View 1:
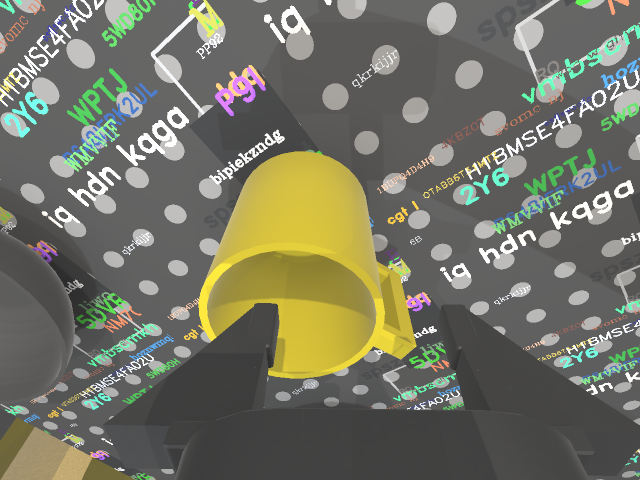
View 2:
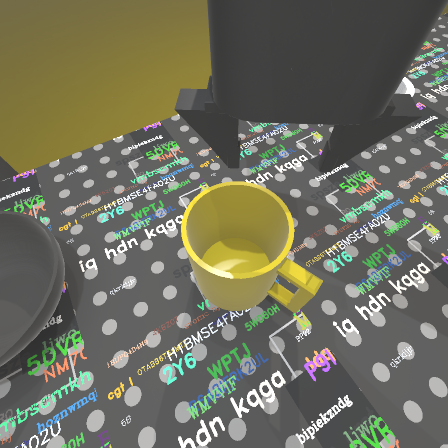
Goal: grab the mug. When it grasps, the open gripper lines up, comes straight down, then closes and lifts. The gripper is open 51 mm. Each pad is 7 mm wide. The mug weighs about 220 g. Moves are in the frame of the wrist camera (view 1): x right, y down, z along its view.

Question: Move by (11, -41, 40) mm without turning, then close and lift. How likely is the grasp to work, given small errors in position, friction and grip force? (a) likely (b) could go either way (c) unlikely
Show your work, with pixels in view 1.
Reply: Open fingertips: (313, 199) and (435, 200)
Their height above the table: 62 mm
Way in: a finger hits the mug at (293, 244).
Answer: c

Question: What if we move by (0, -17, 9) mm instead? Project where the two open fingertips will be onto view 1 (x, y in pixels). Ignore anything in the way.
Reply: (281, 260) and (431, 261)
